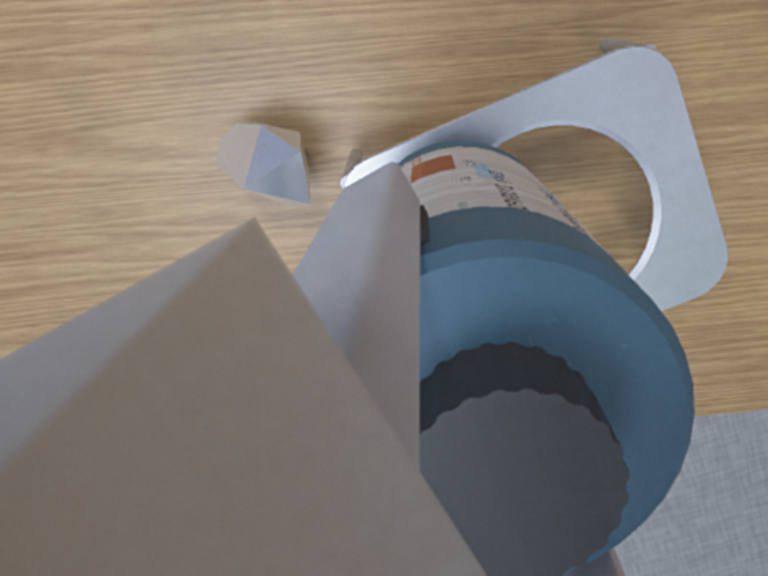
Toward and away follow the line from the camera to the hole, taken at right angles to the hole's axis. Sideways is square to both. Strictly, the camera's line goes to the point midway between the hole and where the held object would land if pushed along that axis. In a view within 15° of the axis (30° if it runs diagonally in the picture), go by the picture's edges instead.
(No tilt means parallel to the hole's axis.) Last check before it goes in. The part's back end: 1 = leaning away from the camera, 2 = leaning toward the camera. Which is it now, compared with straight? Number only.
2
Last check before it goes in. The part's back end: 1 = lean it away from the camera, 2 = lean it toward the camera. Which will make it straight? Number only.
1
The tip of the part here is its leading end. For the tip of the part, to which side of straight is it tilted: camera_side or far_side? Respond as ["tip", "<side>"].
["tip", "far_side"]
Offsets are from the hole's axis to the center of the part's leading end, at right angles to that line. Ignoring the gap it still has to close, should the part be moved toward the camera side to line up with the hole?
No
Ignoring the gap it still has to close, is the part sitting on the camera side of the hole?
Yes
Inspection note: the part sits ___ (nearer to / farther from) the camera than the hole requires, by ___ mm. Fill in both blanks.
Nearer to, 16.2 mm
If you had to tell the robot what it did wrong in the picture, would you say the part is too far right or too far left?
I'd say it's too far left.
